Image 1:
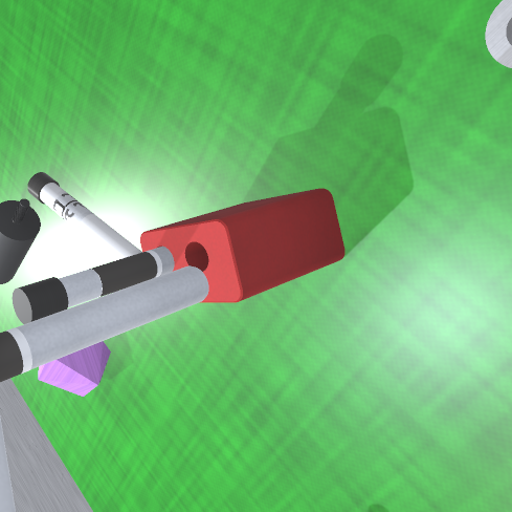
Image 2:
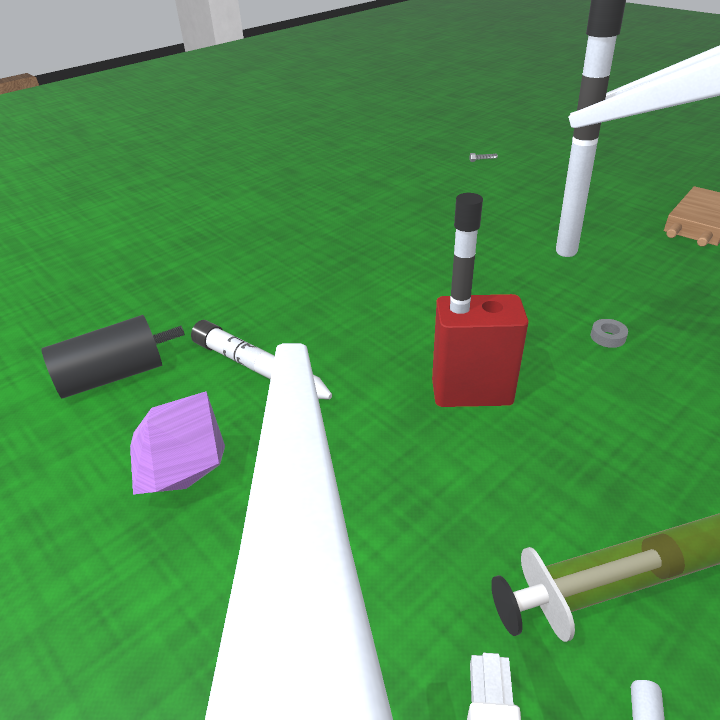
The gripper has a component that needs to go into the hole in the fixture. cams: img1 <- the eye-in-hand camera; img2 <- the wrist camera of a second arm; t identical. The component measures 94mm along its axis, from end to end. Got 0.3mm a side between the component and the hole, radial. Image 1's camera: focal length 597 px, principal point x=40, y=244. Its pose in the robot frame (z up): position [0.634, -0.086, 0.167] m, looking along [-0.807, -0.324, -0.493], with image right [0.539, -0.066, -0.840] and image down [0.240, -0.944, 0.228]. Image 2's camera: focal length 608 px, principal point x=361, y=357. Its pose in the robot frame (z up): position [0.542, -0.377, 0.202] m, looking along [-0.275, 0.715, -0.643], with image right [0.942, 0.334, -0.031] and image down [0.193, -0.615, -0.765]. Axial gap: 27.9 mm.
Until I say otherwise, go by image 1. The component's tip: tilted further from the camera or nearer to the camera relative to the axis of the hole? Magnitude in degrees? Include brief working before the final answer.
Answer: If it were straight, the component would be seen about 48° from end-on
It's seen about 50° from end-on
Its tail end leans 50 - 48 = 2° further from the camera, so its tip points nearer to the camera
Answer: 2° nearer
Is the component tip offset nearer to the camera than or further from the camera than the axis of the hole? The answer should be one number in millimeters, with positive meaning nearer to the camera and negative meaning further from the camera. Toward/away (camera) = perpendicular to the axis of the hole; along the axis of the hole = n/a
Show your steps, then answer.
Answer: Image 1: tip at x=196, y=283, hole at x=196, y=257
Image 2: tip at x=566, y=251, hole at x=492, y=306
Let g be the gap along the axis, d the offset away from image 1's camera, and s the offset downward in image 1
s ≈ 6.3 mm
In image 1 it looks 2.0 mm out along the axis: 0.73 g + 0.68 d - 0.02 s = 2.0
In image 2 it looks 25.8 mm out along the axis: 0.82 g - 0.23 d - 0.52 s = 25.8
Solving: g = 27.9 mm, d = -26.9 mm
Answer: +26.9
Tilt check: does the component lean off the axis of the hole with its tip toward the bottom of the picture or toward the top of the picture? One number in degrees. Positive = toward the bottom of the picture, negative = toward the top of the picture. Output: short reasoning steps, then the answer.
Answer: Tip at x=196, y=283
50 mm back along its center line: x=5, y=355
If it were straight, that would be at x=8, y=351
The difference has a component of 2.6 px toward the bottom of the picture
At about 5.29 px/mm, that's 2.6 / 5.29 = 0.5 mm
Its tail end leans asin(0.5 / 50) = 1° that way, so its tip points toward the top of the picture
Answer: -1
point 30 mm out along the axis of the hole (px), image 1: x=117, y=283
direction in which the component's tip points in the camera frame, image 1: [0.86, -0.25, 0.45]
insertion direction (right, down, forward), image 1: [0.84, -0.23, 0.49]
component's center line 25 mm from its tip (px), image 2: x=575, y=195
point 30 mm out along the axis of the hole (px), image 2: x=500, y=247
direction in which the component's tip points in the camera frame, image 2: [0.08, 0.75, 0.66]
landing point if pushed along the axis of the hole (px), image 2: x=554, y=306
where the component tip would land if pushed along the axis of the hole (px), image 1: x=274, y=254
